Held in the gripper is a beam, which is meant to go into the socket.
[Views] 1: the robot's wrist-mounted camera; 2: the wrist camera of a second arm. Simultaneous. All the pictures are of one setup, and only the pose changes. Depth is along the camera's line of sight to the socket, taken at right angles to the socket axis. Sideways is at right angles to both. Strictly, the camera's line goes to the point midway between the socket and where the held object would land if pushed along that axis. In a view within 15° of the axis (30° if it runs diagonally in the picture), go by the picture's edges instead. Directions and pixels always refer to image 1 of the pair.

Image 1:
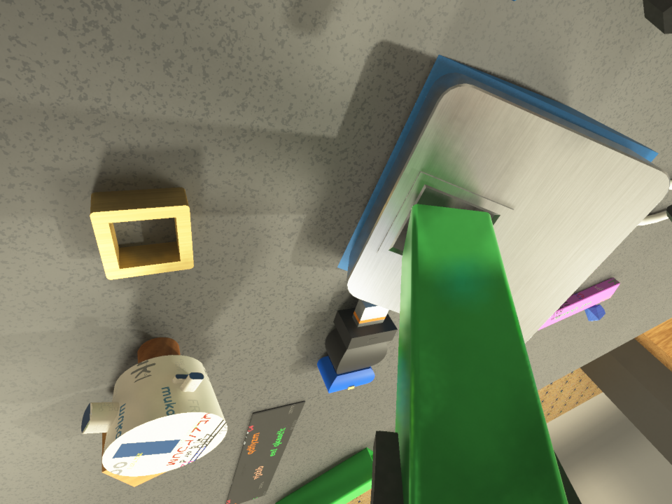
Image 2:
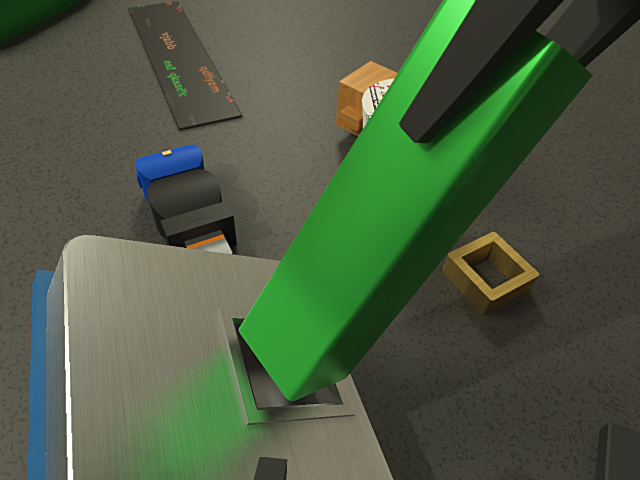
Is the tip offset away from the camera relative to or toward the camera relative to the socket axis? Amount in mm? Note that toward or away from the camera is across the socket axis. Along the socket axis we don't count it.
0.0 mm

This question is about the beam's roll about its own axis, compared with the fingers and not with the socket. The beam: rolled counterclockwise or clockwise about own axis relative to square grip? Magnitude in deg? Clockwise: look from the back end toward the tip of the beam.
0°

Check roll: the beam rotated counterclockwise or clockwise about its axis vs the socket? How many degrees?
18° counterclockwise

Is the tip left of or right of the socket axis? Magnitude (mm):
0.0 mm

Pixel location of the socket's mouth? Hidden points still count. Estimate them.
[442, 233]

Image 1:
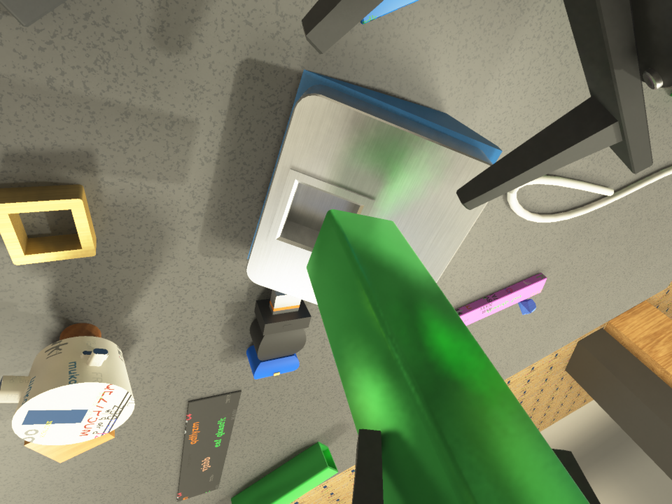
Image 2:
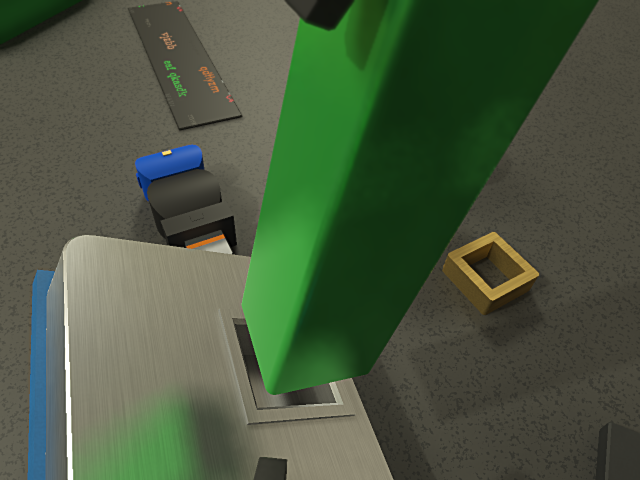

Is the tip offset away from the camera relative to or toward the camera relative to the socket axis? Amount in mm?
6.8 mm toward

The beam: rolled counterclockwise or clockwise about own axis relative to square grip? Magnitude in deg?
17° clockwise

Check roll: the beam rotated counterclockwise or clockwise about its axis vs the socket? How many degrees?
1° counterclockwise

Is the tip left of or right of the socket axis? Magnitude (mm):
15.6 mm right

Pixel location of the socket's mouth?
[318, 222]

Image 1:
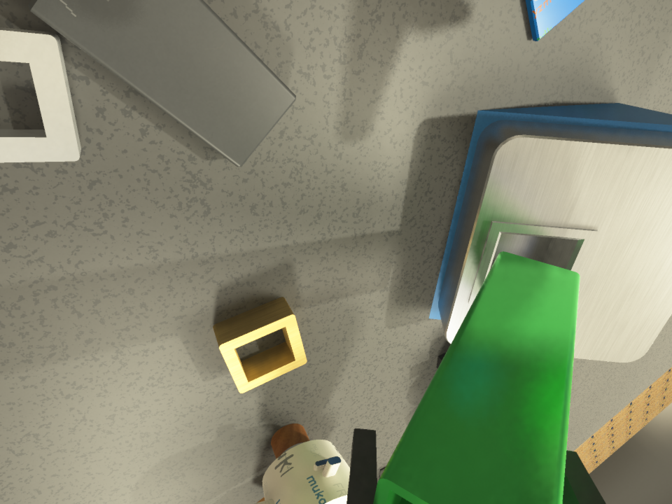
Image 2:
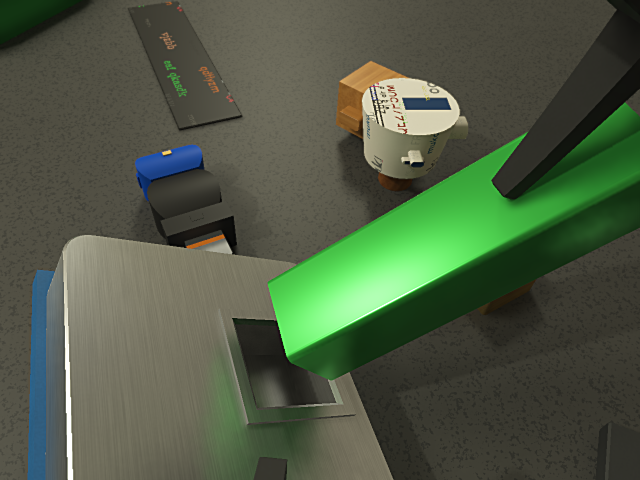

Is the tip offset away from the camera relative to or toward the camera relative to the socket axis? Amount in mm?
3.1 mm away

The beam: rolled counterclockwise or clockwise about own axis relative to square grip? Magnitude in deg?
1° clockwise

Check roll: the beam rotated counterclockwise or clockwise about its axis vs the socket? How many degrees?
0°

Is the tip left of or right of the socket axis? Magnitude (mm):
5.1 mm left

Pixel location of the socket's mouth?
[529, 270]
